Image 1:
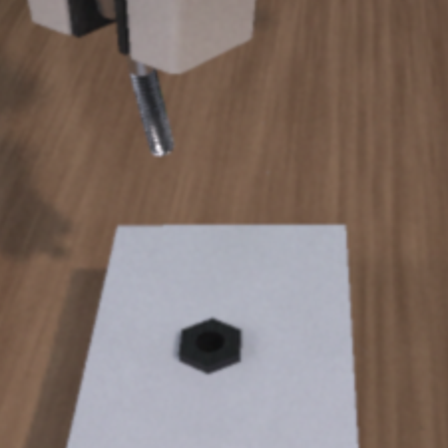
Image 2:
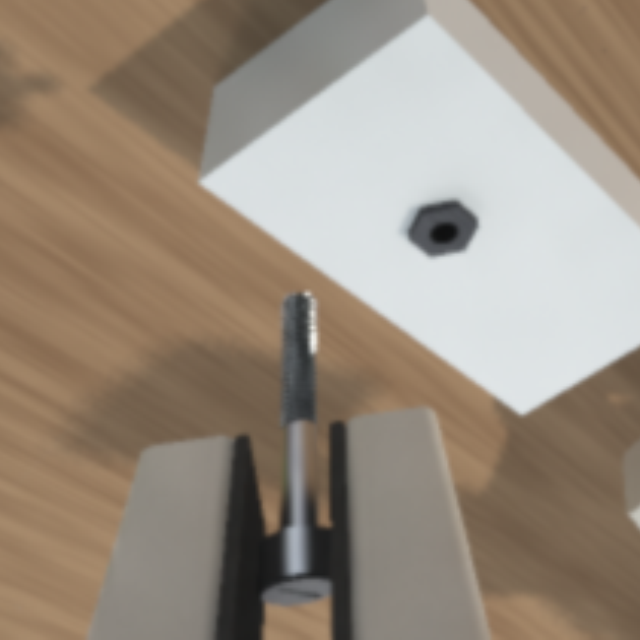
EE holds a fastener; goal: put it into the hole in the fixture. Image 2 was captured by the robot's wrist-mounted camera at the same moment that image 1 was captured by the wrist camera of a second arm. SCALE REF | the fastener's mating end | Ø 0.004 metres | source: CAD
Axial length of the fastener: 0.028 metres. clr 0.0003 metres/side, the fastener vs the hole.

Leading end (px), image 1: [162, 148]
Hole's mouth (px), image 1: [210, 341]
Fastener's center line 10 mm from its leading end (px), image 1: [148, 93]
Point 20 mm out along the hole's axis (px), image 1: [201, 237]
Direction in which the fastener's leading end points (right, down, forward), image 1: [0.14, 0.55, 0.82]
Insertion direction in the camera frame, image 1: [0.05, 0.65, 0.76]
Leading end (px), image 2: [298, 300]
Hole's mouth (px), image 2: [444, 233]
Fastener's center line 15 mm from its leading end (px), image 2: [298, 437]
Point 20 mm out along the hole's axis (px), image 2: [466, 356]
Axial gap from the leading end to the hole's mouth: 19.5 mm
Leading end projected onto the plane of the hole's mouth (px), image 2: [300, 180]
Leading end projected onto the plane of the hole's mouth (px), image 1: [174, 247]

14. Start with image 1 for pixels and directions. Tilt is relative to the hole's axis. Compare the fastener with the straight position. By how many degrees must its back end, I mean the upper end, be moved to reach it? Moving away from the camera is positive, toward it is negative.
+6°

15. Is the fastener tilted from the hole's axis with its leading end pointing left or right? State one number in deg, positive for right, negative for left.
6

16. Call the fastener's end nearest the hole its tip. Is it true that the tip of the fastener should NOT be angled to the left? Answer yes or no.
no

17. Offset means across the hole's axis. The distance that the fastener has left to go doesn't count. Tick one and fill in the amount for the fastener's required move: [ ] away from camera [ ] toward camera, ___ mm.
Toward camera, 24.4 mm

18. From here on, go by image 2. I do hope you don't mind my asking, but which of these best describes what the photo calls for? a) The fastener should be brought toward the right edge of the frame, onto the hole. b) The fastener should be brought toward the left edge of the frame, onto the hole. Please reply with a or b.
a
